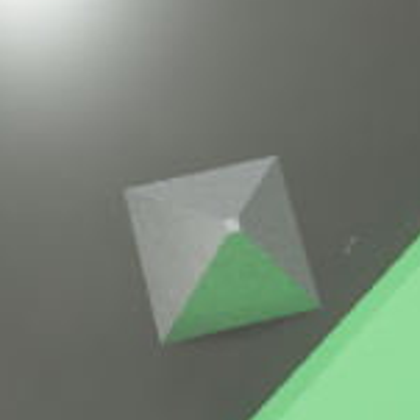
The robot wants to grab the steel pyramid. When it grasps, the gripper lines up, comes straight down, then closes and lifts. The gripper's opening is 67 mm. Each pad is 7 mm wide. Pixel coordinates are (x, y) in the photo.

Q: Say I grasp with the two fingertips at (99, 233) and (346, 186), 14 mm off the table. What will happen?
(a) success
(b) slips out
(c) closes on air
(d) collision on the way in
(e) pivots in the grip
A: b
